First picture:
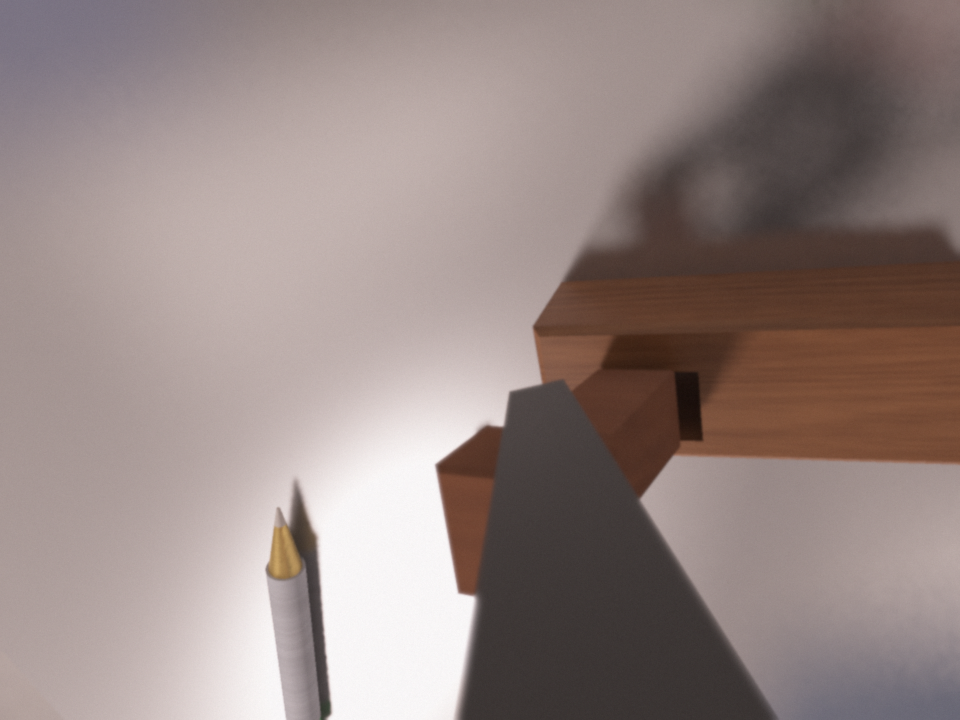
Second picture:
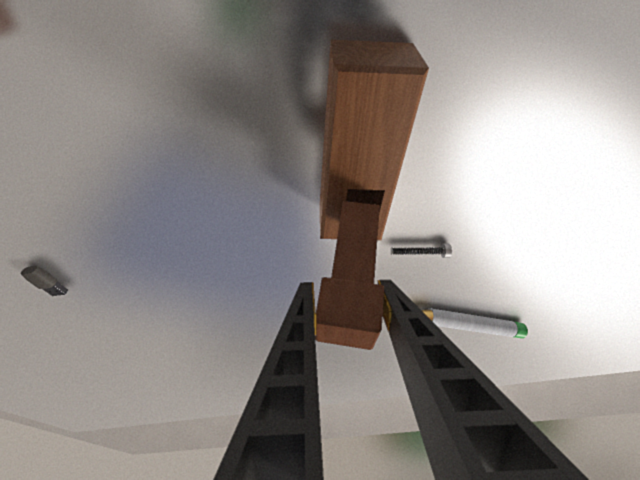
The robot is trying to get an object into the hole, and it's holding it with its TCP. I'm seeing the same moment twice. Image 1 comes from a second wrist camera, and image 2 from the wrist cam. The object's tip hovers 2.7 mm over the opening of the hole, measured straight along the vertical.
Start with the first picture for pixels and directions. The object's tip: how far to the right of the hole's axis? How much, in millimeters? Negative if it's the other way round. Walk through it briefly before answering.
Leading end at (639,406), hole at (660,407)
Gap along the axis ≈ 2.7 mm
Pushed straight in, it lands at (641,400)
Its miss has a component of 19.8 px to the left
Scale that way ≈ 4.78 px/mm
Offset = 19.8 / 4.78 = 4.1 mm
Answer: -4.1

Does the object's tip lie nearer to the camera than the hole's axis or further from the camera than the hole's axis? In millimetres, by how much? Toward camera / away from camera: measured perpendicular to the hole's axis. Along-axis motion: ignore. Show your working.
The first picture: leading end at (639,406), hole at (660,407)
The second picture: leading end at (359,213), hole at (363,203)
Let g be the gap along the axis, d the offset away from the first picture's camera, and s the offset to the right in the first picture
s ≈ -4.1 mm
In the first picture it looks 1.0 mm out along the axis: 0.52 g + 0.85 d + 0.02 s = 1.0
In the second picture it looks -2.6 mm across the axis (right is positive): 0.83 d + 0.56 s = -2.6
Solving: g = 2.7 mm, d = -0.4 mm
Answer: Nearer, 0.4 mm

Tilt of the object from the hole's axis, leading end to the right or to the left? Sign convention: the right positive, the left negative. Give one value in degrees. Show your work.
Leading end at (639,406)
10 mm back along its center line: (622,423)
If it were straight, that would be at (631,431)
The difference has a component of 10.9 px to the left
At about 5.06 px/mm, that's 10.9 / 5.06 = 2.2 mm
Its back end leans asin(2.2 / 10) = 13° that way, so its leading end points to the right
Answer: 13

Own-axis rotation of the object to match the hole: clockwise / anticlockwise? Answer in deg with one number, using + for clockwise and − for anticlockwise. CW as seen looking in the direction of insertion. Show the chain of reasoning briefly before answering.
Across its leading end, its midline runs from (636,371) to (643,440)
Matched to the hole, that would run from (637,371) to (641,440)
So it's rolled about 2° anticlockwise
Answer: 2

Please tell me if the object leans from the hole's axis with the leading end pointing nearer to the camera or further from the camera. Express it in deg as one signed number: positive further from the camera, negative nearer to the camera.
5
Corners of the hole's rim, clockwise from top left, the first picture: (616,372), (698,371), (703,441), (625,439)
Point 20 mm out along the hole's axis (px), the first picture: (646,459)
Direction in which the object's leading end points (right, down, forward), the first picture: [0.50, -0.30, 0.81]
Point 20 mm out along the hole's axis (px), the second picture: (368,234)
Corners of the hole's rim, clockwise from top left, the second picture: (347,188), (385,190), (378,217), (343,216)
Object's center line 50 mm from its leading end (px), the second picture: (348,314)
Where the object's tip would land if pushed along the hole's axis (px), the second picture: (358,210)

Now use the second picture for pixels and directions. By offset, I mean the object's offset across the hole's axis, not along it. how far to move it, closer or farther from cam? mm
closer, 3.3 mm

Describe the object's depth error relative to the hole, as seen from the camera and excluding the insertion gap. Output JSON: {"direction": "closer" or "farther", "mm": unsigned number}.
{"direction": "farther", "mm": 3.3}
